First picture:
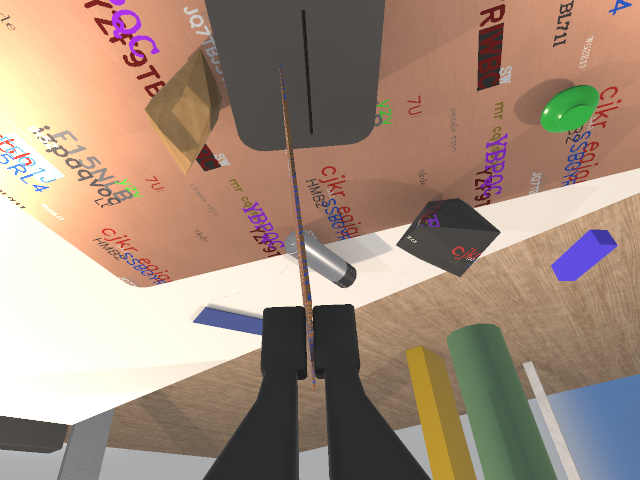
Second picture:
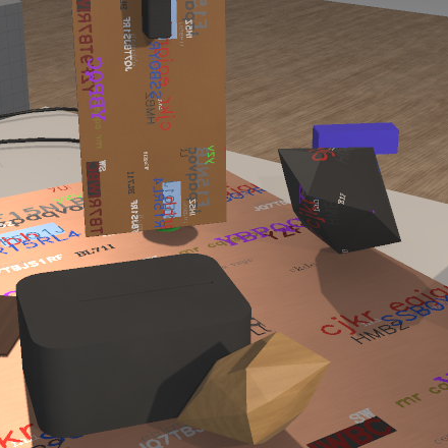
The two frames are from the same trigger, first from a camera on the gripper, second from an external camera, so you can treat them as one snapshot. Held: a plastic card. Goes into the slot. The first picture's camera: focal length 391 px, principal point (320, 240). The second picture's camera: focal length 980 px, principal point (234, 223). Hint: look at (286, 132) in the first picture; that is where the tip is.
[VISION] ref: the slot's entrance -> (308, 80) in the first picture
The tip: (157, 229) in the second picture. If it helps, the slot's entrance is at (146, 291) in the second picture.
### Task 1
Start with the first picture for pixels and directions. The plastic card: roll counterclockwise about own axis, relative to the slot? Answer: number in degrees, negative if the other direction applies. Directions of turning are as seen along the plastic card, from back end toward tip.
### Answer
-2
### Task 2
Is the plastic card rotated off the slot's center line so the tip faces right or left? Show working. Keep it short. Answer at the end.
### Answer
Tip at (286, 132)
50 mm back along its center line: (298, 238)
If it were straight, that would be at (290, 238)
The difference has a component of 7.9 px right
At about 3.4 px/mm, that's 7.9 / 3.4 = 2.3 mm
Its back end leans asin(2.3 / 50) = 3° that way, so its tip points left
Answer: Left
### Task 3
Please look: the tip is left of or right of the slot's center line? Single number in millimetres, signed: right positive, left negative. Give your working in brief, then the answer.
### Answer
Tip at (286, 132), slot at (308, 80)
Gap along the axis ≈ 30.6 mm
Pushed straight in, it lands at (284, 87)
Its miss has a component of 23.9 px left
Scale that way ≈ 2.4 px/mm
Offset = 23.9 / 2.4 = 10.0 mm
Answer: -10.0
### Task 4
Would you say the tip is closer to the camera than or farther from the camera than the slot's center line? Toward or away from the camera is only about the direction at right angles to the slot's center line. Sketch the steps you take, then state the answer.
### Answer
The first picture: tip at (286, 132), slot at (308, 80)
The second picture: tip at (157, 229), slot at (146, 291)
Let g be the gap along the axis, d the offset away from the first picture's camera, and s the offset to the right in the first picture
s ≈ -10.0 mm
In the first picture it looks 17.0 mm out along the axis: 0.51 g + 0.86 d + 0.05 s = 17.0
In the second picture it looks 23.1 mm out along the axis: 0.89 g + 0.1 d + 0.44 s = 23.1
Solving: g = 30.7 mm, d = 2.2 mm
Answer: Farther
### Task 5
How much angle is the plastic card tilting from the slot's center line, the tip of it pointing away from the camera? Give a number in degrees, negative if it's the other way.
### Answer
0
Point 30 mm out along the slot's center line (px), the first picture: (312, 124)
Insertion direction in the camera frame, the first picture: [-0.08, -0.79, 0.61]
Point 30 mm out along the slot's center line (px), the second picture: (145, 221)
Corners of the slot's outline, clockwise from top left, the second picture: (80, 300), (209, 281), (210, 282), (81, 301)
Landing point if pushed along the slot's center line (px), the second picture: (158, 301)
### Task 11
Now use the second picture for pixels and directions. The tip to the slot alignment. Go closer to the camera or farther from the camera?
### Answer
Farther
